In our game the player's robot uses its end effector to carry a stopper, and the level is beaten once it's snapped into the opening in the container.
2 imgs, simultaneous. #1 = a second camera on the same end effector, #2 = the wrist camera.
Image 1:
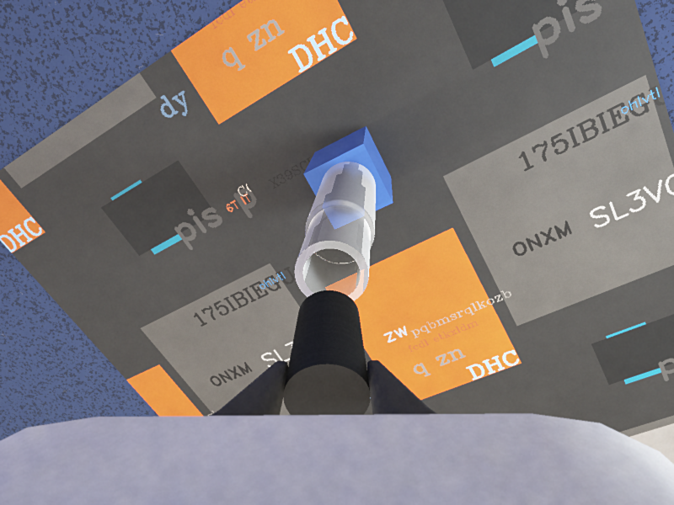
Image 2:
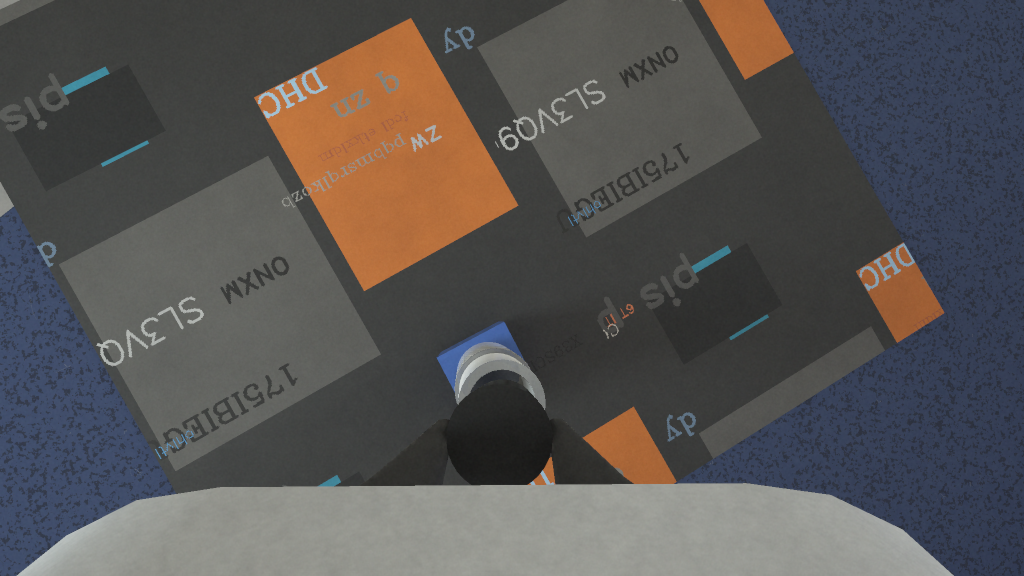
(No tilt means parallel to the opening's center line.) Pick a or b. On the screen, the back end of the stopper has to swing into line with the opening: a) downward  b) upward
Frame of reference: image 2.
a

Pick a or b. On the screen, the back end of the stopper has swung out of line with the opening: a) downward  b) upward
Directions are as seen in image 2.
b

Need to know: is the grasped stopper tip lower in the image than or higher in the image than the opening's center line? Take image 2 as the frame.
Higher

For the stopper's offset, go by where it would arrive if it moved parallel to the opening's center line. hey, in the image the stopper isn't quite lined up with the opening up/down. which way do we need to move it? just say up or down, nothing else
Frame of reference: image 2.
down

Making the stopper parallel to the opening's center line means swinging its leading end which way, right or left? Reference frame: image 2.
Left

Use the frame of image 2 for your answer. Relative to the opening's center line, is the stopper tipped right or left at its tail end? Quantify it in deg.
5° left
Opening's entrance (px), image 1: (331, 274)
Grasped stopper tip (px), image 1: (328, 316)
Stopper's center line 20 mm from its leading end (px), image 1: (327, 355)
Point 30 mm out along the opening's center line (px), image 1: (322, 317)
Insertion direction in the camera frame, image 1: [0.08, -0.42, 0.90]
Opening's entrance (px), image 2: (502, 403)
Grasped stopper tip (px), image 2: (502, 415)
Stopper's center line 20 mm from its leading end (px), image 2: (501, 426)
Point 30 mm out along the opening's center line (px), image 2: (509, 419)
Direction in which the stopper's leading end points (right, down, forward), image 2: [0.00, 0.09, 1.00]
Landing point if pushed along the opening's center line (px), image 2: (496, 401)
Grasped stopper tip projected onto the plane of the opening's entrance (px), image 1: (335, 276)

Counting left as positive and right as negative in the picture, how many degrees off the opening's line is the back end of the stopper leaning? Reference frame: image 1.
-5°

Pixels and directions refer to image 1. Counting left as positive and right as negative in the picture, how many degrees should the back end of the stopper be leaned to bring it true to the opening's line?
5°
